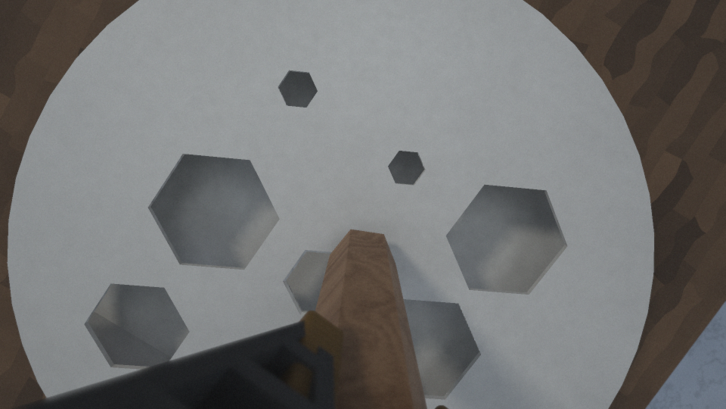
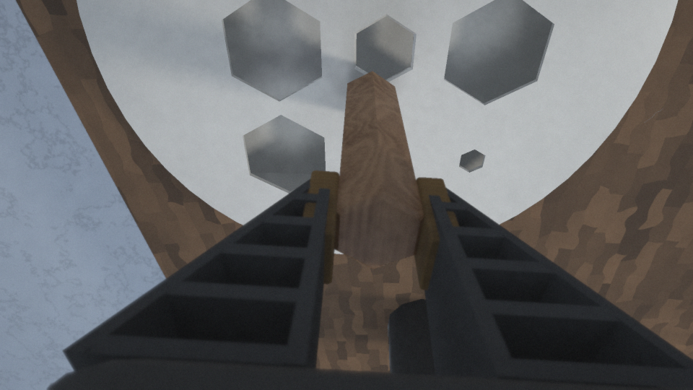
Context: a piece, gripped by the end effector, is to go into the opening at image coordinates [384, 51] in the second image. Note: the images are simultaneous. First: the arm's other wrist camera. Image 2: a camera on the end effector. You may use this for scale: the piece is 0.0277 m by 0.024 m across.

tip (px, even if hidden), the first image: [362, 258]
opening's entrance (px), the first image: [322, 284]
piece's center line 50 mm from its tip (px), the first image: [362, 313]
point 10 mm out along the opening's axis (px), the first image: [320, 293]
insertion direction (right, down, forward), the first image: [-0.04, -0.16, 0.99]
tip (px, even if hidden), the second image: [369, 97]
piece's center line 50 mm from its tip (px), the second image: [372, 140]
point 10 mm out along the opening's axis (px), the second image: [385, 58]
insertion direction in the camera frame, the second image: [0.04, -0.60, 0.80]
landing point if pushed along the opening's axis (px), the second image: [369, 92]
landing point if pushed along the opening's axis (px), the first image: [362, 253]
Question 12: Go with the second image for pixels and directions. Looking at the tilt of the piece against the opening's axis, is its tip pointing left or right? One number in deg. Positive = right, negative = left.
-1
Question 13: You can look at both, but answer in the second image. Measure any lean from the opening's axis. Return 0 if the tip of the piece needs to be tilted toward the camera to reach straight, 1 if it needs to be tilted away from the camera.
0
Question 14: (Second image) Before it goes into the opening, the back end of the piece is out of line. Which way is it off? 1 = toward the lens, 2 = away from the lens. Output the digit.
1
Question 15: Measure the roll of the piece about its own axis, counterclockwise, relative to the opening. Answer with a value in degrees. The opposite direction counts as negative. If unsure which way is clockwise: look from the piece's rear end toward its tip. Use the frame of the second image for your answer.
-3
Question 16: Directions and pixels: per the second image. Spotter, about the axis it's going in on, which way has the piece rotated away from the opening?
Clockwise
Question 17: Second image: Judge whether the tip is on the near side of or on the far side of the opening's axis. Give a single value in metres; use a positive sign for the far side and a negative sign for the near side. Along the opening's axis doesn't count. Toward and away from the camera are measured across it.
0.0205
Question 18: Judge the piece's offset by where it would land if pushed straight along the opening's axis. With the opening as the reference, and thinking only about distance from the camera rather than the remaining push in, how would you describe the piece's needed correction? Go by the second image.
Closer to the camera
